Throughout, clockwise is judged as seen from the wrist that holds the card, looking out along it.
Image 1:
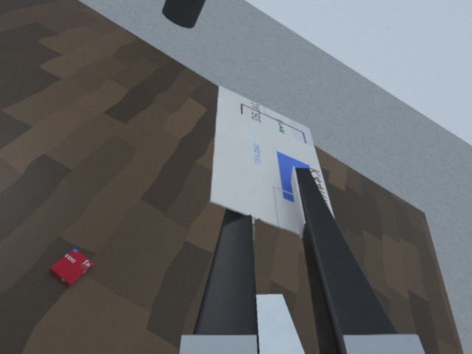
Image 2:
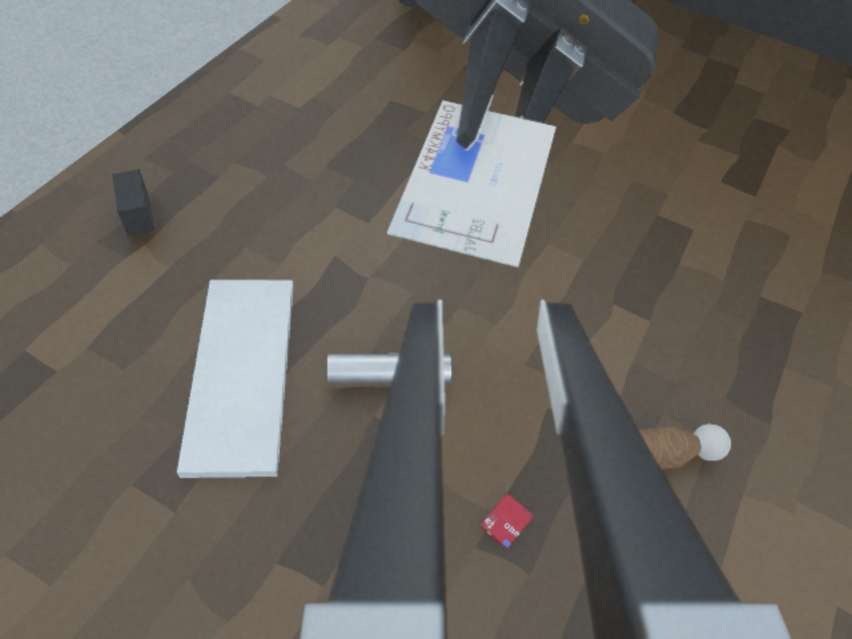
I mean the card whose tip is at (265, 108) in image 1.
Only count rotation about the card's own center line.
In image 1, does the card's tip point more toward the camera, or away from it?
away
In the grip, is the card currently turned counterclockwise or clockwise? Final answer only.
clockwise
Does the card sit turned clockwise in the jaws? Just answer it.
yes
